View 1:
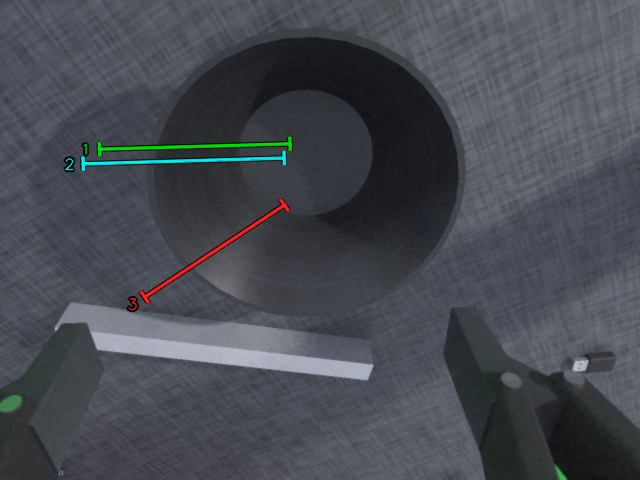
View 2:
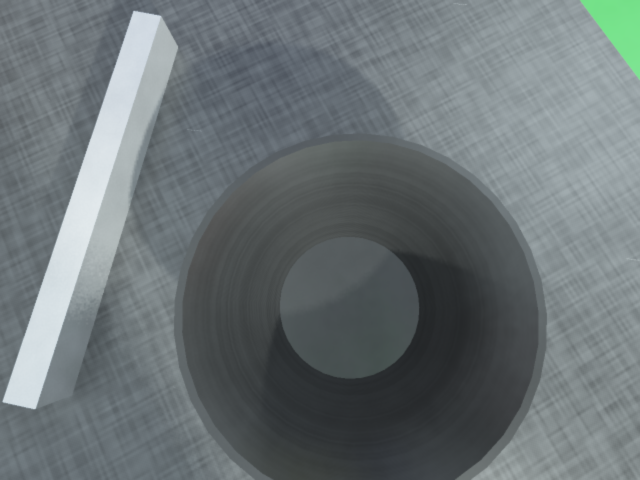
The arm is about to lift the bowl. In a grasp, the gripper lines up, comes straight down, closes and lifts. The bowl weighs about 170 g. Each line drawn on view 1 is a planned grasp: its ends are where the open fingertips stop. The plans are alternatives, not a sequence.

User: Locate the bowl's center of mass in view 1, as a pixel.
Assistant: (307, 171)

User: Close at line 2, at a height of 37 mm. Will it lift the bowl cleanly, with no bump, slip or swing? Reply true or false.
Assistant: false

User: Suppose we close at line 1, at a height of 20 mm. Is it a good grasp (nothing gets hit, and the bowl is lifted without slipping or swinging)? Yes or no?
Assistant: No
